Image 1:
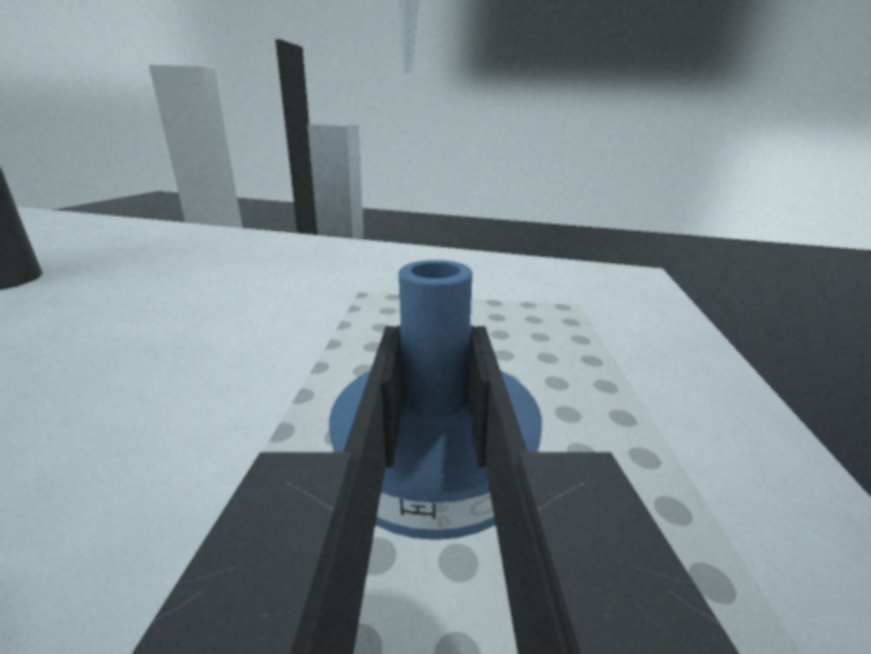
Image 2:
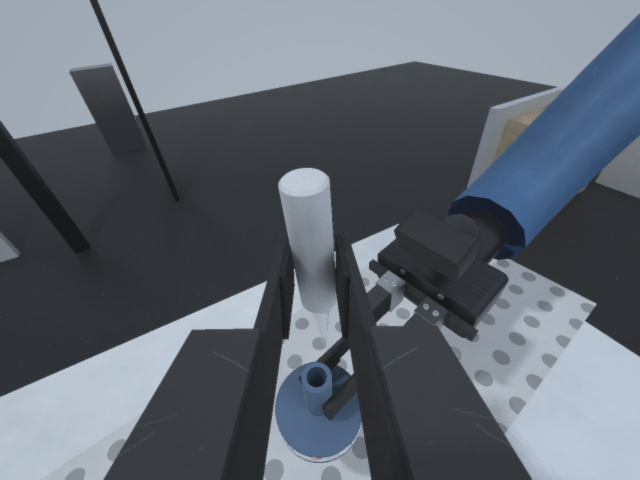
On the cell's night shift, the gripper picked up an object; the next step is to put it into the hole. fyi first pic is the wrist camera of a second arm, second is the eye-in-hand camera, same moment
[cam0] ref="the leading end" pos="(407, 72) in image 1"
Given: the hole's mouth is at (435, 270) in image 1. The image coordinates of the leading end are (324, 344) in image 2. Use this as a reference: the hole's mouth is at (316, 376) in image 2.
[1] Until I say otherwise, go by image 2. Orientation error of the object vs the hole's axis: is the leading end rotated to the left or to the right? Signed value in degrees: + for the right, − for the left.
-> 2.5

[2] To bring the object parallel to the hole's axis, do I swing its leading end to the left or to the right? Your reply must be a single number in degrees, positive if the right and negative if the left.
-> -2.5

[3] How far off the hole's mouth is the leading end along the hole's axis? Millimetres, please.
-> 41 mm

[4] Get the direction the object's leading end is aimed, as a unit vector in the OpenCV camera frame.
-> [0.08, 0.74, 0.67]

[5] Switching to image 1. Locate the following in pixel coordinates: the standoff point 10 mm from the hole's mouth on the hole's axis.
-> (435, 229)

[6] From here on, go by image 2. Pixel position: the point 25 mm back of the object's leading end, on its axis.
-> (321, 315)

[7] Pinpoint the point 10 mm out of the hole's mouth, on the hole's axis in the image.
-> (315, 369)

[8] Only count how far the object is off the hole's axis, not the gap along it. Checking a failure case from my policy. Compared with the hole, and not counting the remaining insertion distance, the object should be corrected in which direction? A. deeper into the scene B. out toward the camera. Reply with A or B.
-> A

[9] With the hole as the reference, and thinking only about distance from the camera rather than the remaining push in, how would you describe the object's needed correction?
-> Further from the camera

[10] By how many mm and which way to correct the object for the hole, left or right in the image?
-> 6 mm left

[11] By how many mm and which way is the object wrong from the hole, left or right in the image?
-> 6 mm right

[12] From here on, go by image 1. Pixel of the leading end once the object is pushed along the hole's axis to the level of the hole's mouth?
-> (412, 274)

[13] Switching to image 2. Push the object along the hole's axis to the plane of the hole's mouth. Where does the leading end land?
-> (326, 379)

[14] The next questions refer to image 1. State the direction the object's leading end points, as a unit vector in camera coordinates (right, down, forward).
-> [-0.03, 0.91, 0.41]

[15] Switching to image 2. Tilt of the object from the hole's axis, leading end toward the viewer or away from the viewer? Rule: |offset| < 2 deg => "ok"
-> ok

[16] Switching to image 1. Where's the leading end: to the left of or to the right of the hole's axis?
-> Left

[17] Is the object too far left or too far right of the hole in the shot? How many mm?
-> Left, 5 mm

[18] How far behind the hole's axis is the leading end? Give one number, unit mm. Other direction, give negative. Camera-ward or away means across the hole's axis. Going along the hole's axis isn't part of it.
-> -3

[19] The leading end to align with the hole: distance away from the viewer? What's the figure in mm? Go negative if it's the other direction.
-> 3
